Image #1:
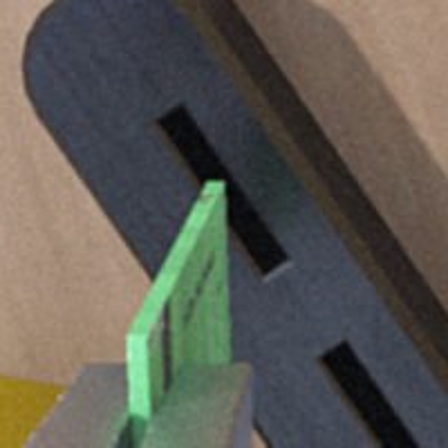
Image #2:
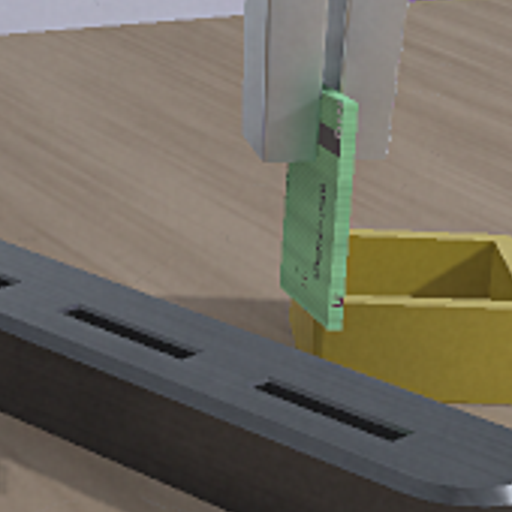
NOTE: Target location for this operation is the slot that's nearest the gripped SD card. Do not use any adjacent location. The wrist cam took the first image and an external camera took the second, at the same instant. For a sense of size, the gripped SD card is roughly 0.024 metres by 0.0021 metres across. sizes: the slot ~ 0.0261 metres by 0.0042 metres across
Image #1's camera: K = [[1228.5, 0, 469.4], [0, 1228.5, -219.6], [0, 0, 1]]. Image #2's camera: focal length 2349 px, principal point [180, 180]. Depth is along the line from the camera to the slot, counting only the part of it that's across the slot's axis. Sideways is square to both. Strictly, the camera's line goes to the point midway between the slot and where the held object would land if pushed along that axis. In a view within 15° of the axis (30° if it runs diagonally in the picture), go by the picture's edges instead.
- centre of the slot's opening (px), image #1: [222, 193]
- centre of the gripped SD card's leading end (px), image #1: [219, 270]
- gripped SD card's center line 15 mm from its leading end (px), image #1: [187, 343]
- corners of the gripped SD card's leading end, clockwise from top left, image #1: [207, 181], [224, 182], [231, 357], [214, 356]
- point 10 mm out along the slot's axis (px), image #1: [205, 224]
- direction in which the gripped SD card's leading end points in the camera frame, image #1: [0.04, -0.16, 0.99]
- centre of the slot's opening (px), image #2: [328, 408]
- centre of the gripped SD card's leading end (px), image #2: [309, 308]
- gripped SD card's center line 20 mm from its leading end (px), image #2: [319, 171]
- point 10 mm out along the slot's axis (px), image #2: [333, 342]
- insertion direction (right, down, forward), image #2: [-0.05, 0.96, 0.29]
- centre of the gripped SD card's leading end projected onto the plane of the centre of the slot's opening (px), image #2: [302, 396]
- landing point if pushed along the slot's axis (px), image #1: [241, 225]
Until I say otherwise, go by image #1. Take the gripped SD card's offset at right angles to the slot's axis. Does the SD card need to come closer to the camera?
Yes.
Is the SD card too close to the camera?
No.
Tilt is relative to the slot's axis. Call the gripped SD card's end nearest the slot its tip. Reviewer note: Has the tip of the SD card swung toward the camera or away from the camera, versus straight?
The tip has swung 6° toward the camera.
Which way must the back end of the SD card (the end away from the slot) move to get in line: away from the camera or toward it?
Toward it
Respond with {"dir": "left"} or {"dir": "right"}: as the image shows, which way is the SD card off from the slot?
{"dir": "right"}
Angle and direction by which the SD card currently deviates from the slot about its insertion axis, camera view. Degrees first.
34° clockwise
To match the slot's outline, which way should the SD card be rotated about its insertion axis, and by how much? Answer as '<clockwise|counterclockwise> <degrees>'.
counterclockwise 34
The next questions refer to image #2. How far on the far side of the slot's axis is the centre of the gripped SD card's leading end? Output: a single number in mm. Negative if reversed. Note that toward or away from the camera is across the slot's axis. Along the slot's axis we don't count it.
3.4
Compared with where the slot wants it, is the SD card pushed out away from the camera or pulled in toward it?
Pushed out
